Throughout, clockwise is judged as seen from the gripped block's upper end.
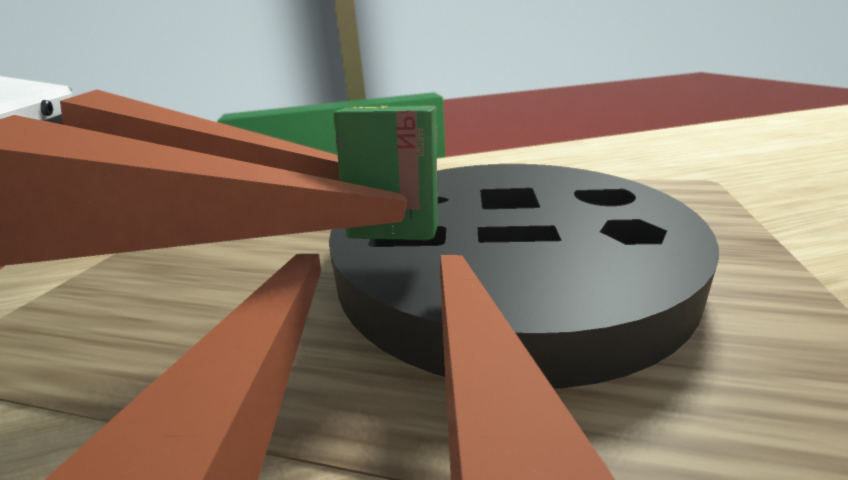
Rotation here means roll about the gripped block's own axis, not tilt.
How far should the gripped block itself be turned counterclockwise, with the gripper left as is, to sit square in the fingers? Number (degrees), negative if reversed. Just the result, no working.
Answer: +23
